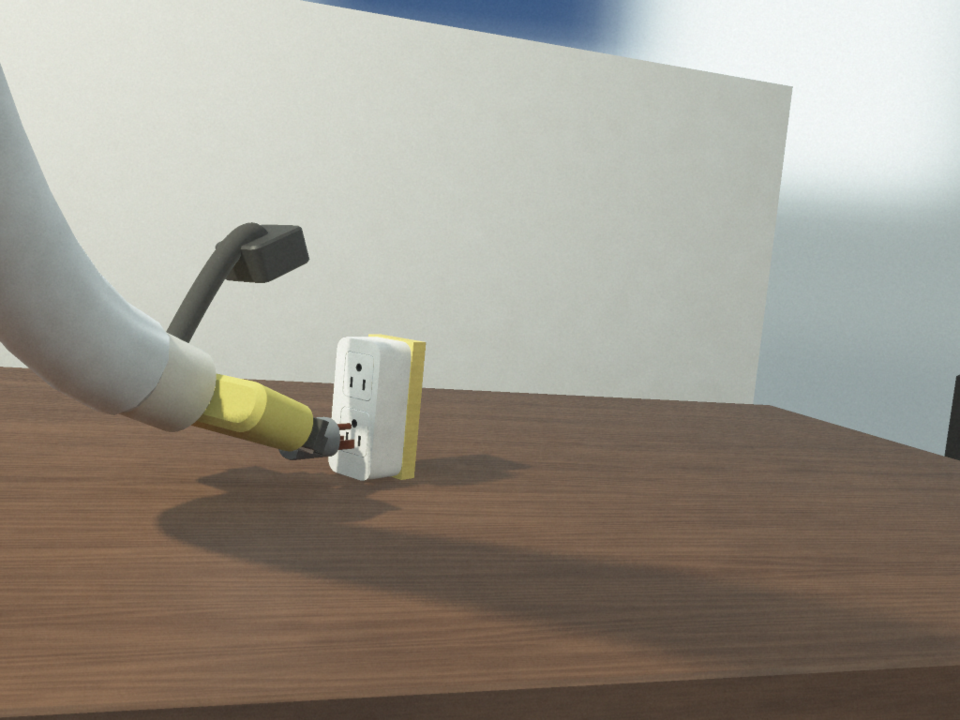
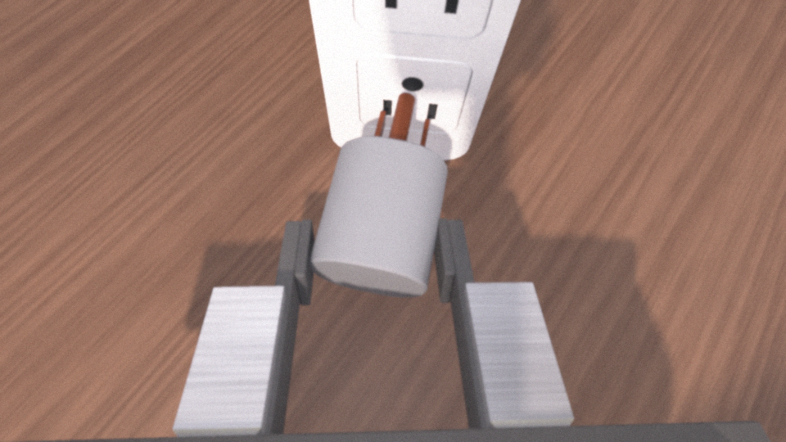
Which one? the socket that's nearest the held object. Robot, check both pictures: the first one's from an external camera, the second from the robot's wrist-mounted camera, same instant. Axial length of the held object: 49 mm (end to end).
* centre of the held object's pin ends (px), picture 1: x=349, y=434
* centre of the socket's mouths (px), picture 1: x=353, y=431
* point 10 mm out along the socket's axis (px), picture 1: x=342, y=432
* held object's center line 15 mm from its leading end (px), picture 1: x=331, y=436
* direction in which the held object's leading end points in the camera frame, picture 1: [0.73, -0.02, 0.68]
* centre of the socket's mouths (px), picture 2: x=411, y=98
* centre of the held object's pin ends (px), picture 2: x=405, y=109
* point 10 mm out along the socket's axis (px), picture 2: x=408, y=129
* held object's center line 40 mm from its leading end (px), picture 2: x=375, y=245
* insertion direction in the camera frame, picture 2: [0.08, -0.92, 0.39]
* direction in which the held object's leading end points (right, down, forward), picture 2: [0.19, -0.91, 0.38]
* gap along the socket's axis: 2.5 mm
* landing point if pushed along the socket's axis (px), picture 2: x=406, y=102
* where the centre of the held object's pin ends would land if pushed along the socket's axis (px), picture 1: x=352, y=434
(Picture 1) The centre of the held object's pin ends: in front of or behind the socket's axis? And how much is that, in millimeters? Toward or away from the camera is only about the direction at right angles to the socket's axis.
behind, 1.6 mm
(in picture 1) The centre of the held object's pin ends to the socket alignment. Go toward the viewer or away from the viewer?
toward
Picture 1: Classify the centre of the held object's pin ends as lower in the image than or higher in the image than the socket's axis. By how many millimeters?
lower, 1.6 mm
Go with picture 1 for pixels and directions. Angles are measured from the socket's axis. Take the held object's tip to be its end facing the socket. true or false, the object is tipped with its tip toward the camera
true
